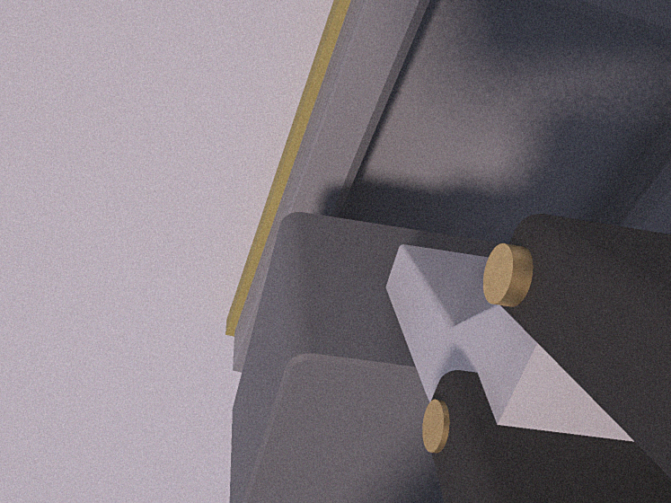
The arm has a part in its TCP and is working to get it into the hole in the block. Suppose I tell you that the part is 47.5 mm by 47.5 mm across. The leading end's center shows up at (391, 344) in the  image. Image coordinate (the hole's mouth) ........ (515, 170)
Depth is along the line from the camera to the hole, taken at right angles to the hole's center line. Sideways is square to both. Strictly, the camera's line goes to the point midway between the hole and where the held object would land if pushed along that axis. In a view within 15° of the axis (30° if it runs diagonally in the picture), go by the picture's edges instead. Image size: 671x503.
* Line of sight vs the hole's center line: 34 degrees
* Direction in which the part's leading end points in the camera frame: [0.01, -0.69, 0.72]
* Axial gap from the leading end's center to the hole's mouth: 17.6 mm
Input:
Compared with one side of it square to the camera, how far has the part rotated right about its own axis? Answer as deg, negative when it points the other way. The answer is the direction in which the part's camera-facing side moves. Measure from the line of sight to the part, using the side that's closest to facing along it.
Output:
26
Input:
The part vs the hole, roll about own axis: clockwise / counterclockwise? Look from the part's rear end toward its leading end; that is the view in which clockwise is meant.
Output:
Counterclockwise
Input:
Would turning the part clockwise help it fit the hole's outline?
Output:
Yes.
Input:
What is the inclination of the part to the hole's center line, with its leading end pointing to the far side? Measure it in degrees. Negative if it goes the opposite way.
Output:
-2
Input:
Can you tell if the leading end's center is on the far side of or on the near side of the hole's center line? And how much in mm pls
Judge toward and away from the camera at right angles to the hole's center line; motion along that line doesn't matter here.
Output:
Far side, 12.9 mm
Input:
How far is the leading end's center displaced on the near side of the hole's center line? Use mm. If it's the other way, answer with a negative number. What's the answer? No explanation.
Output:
-12.9
